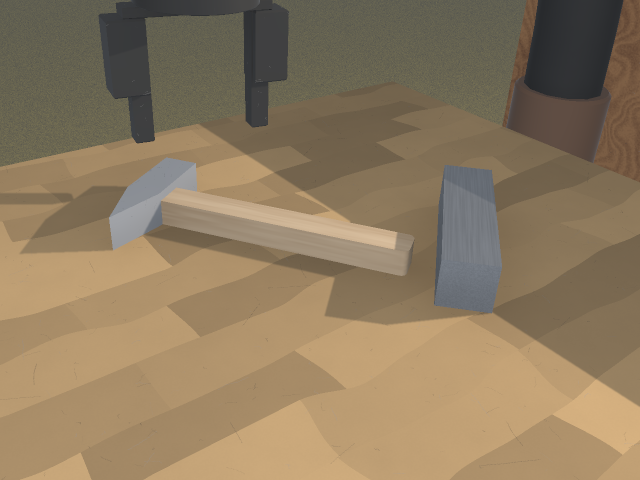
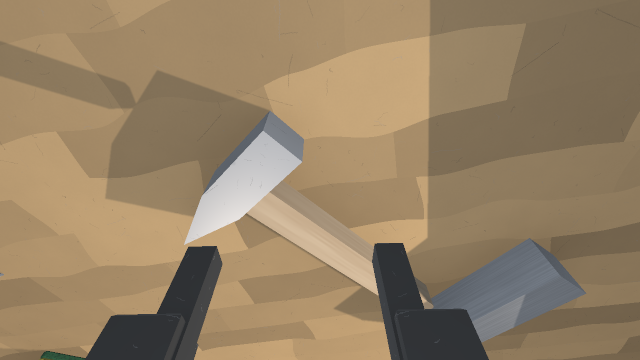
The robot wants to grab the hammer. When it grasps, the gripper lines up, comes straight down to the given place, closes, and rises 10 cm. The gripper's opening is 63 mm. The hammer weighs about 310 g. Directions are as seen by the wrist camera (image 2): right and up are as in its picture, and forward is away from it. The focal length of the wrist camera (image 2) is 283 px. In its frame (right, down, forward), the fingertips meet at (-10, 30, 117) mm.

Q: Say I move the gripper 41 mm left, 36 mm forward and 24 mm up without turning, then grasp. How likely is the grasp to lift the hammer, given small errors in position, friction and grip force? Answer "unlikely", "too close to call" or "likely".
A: too close to call

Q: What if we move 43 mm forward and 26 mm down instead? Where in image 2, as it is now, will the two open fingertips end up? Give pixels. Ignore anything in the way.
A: (247, 279) and (358, 277)

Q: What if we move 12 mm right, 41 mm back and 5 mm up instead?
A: (212, 275) and (448, 271)

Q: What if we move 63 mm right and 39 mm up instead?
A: (372, 159) and (524, 157)

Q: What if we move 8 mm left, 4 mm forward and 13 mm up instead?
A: (205, 220) and (353, 217)
